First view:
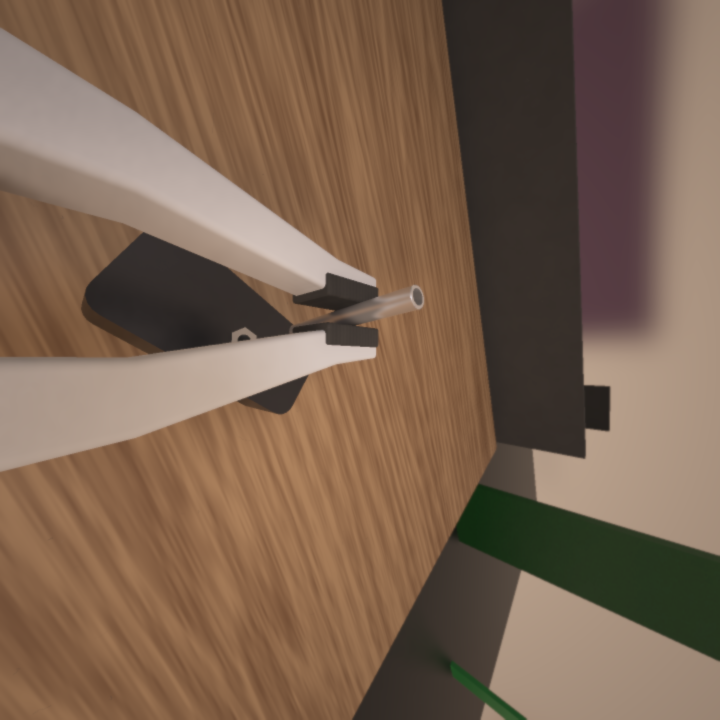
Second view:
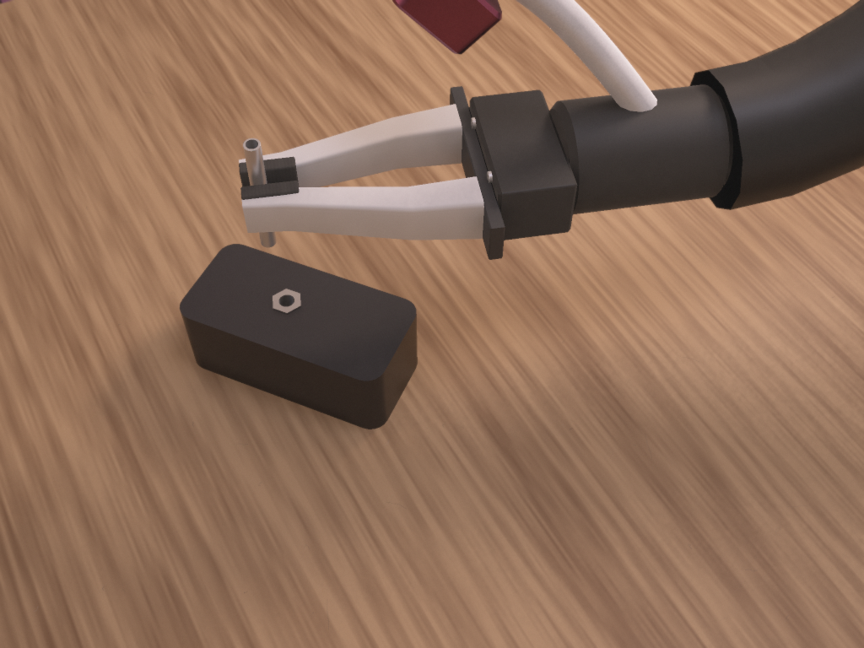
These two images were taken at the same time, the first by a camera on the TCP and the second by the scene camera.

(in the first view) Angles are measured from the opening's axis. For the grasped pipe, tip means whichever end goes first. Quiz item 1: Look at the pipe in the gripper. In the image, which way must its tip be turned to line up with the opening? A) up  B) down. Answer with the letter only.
A
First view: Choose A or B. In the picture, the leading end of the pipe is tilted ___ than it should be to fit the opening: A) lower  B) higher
A
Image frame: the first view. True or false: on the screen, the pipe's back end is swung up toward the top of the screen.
True
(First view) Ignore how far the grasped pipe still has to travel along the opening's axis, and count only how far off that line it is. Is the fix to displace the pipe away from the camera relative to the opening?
No
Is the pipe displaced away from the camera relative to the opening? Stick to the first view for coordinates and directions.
Yes
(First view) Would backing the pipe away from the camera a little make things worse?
Yes
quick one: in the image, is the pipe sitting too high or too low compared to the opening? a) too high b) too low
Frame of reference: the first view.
a
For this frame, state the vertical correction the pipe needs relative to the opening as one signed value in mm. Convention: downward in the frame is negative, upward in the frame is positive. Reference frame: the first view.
-2 mm
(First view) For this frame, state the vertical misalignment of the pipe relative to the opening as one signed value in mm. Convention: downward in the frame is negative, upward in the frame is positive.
+2 mm
